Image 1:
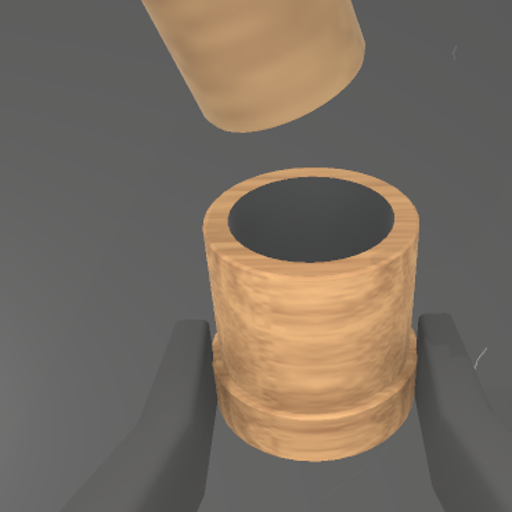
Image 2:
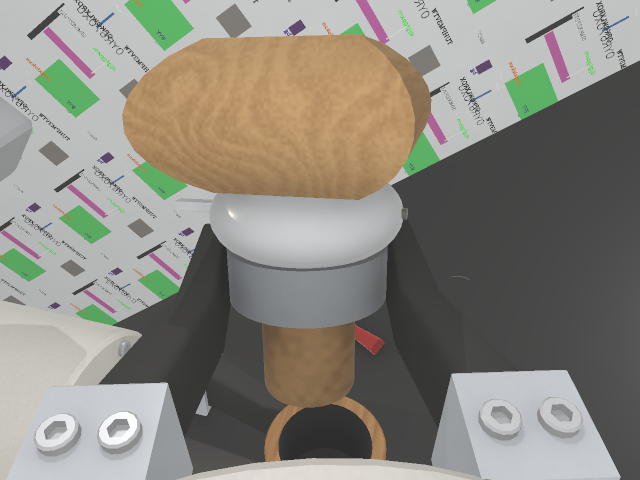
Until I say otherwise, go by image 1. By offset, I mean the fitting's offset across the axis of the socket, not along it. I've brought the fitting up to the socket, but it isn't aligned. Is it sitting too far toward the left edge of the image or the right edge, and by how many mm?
The left edge, 3 mm
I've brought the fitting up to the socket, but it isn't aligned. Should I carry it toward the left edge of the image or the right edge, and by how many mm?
The right edge, 3 mm
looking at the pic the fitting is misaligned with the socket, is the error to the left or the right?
to the left
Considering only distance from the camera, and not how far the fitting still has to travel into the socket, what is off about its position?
It is too close to the camera
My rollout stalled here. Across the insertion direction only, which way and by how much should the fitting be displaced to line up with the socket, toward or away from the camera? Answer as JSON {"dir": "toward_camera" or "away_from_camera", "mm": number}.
{"dir": "away_from_camera", "mm": 4}
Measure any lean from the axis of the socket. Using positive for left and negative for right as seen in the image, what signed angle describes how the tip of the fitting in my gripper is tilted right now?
-20°
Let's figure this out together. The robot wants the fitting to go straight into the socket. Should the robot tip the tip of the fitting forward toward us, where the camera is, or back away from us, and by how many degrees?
Forward toward us, 5 degrees.
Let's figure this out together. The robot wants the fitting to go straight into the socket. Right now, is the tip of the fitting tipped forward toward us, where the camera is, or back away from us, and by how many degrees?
Back away from us, 5 degrees.
